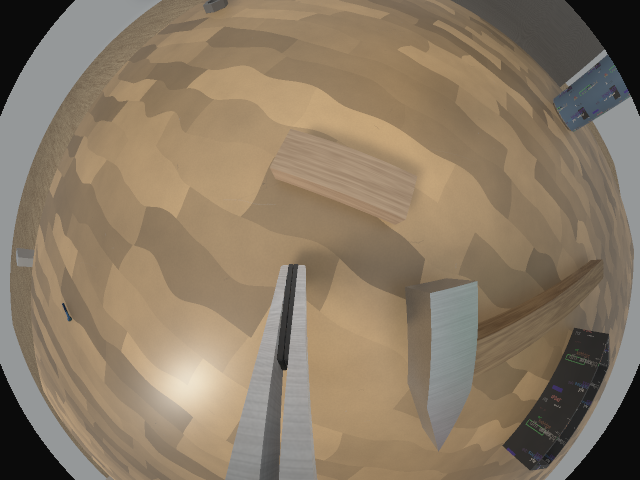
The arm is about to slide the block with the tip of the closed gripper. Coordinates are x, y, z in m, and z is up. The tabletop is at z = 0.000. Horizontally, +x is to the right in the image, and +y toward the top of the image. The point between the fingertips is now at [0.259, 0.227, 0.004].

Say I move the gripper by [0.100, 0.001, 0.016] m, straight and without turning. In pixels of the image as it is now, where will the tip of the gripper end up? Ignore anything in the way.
[509, 262]

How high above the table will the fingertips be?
0.020 m

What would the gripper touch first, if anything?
The hammer
